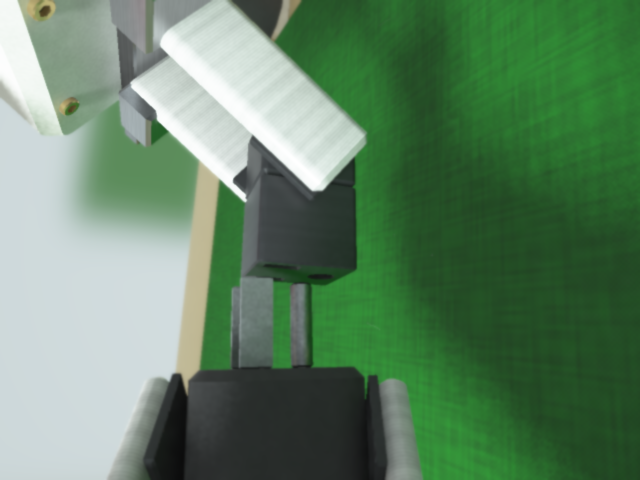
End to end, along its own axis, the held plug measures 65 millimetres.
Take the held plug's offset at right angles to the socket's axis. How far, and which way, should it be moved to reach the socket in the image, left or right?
4.7 mm right

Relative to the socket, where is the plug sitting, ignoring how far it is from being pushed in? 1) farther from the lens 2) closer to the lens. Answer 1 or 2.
2

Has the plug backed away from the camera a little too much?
No

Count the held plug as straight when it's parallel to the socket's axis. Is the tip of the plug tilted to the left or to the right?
The tip is tilted to the left.

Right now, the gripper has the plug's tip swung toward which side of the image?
Left

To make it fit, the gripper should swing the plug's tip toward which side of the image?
Right
